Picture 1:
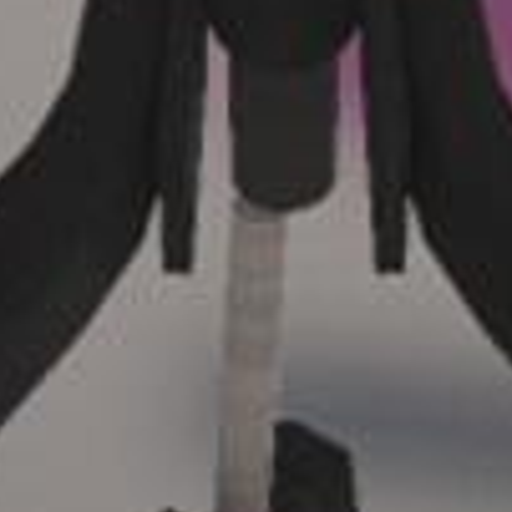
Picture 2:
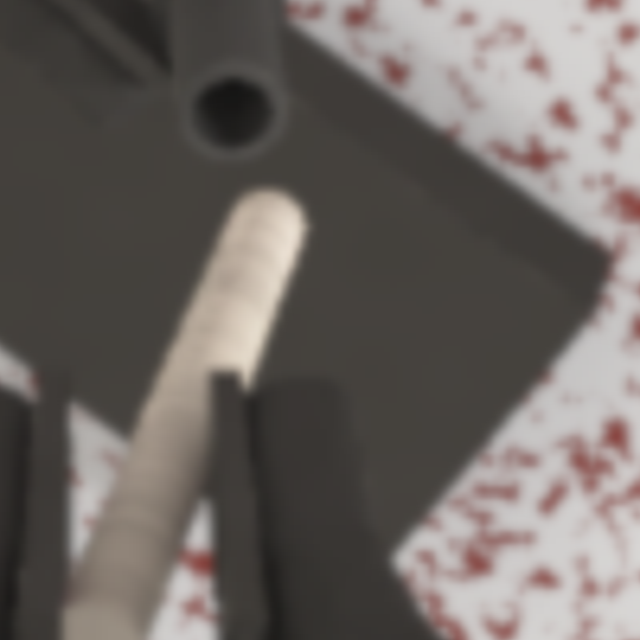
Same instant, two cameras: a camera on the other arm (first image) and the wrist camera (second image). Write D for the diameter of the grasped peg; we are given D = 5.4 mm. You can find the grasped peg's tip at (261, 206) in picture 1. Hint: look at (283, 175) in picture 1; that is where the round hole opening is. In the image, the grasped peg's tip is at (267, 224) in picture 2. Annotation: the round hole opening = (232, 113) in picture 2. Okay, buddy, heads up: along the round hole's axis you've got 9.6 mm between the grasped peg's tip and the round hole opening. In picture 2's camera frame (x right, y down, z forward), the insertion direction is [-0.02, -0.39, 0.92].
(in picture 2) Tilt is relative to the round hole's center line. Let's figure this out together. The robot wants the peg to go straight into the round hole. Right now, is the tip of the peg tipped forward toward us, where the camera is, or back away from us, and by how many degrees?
Back away from us, 9 degrees.

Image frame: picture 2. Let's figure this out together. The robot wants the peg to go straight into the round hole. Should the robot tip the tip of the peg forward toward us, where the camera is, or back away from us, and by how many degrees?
Forward toward us, 9 degrees.

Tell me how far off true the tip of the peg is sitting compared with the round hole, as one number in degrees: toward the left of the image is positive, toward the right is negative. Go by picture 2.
-13°

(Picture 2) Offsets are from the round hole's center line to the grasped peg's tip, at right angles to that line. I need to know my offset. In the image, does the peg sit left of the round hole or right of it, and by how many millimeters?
Right of it, 1.6 mm

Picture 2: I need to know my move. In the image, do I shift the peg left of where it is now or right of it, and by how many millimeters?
Left of it, 1.6 mm

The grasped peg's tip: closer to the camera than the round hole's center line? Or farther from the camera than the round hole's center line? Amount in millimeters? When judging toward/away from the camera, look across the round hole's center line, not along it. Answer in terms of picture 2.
farther, 4.7 mm

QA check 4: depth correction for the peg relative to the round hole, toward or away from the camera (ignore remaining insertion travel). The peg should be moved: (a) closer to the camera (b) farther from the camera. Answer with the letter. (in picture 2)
a
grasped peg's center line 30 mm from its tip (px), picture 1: (245, 446)
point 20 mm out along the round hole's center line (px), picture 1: (283, 313)
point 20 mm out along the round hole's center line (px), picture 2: (249, 248)
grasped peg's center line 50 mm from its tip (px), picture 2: (122, 577)
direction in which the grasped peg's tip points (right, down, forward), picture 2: [0.22, -0.26, 0.94]
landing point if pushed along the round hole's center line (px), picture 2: (258, 162)
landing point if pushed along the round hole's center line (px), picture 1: (260, 136)

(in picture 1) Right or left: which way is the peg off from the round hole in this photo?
It's off to the left.

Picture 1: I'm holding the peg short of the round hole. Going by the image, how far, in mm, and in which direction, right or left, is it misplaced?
2.0 mm, left

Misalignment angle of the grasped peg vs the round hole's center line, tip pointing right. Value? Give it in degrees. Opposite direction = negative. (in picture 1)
4
